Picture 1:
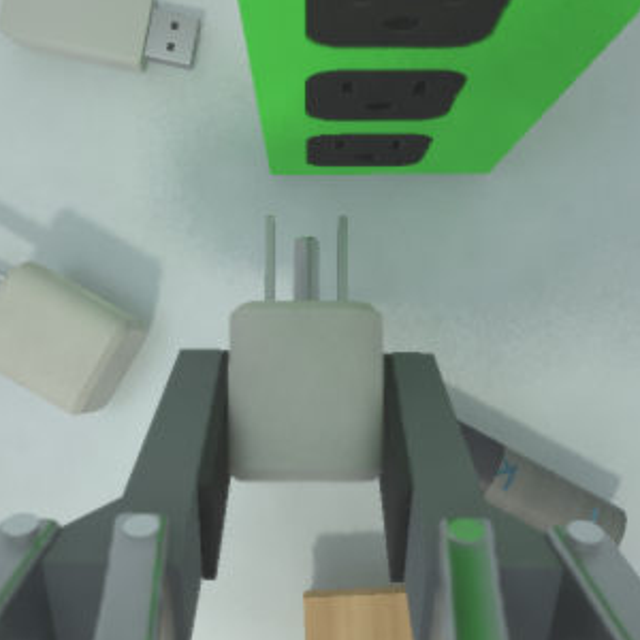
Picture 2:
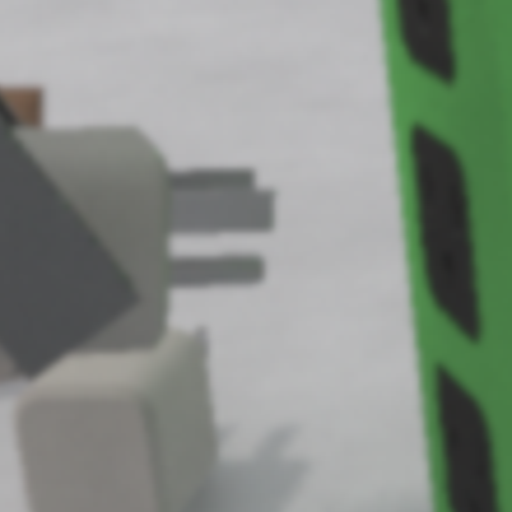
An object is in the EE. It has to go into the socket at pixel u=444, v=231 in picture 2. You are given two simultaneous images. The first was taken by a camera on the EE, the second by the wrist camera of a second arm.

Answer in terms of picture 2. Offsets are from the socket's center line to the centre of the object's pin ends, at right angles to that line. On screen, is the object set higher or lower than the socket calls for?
higher
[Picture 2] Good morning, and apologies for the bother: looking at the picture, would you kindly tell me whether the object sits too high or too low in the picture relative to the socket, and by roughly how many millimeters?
Too high, by 5.2 mm
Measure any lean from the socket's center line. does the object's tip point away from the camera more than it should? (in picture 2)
yes
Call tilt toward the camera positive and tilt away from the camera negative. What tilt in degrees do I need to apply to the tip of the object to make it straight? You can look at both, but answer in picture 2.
+2°
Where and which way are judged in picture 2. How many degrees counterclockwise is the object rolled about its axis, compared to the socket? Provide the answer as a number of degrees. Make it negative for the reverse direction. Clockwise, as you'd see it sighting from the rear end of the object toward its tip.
0
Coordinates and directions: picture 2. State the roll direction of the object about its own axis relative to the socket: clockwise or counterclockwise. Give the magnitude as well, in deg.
0°
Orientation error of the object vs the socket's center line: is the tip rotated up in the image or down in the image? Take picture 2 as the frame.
Down
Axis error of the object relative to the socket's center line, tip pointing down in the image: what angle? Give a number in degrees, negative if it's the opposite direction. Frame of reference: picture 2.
8
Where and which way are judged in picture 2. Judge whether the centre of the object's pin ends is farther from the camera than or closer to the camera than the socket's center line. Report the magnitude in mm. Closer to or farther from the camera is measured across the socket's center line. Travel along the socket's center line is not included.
Farther, 13.0 mm
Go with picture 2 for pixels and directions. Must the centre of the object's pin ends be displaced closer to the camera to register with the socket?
Yes
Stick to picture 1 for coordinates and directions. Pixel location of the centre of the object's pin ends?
[306, 229]
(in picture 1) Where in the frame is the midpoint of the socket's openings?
[381, 98]
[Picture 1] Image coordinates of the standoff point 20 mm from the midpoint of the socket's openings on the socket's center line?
[382, 208]
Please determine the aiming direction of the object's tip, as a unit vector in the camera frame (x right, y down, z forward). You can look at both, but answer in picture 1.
[0.00, -0.99, 0.10]
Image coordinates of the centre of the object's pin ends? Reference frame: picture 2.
[263, 231]
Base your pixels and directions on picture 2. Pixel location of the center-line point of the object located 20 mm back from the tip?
[129, 237]
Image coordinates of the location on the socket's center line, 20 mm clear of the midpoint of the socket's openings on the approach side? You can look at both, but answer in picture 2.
[314, 257]
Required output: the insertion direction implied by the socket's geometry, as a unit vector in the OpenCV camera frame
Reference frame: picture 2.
[0.92, -0.17, 0.35]
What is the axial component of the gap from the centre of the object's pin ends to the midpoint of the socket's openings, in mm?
24.0 mm
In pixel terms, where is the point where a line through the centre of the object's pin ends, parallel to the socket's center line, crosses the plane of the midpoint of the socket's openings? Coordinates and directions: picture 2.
[415, 201]
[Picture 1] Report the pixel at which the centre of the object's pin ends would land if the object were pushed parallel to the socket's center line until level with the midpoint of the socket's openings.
[305, 96]
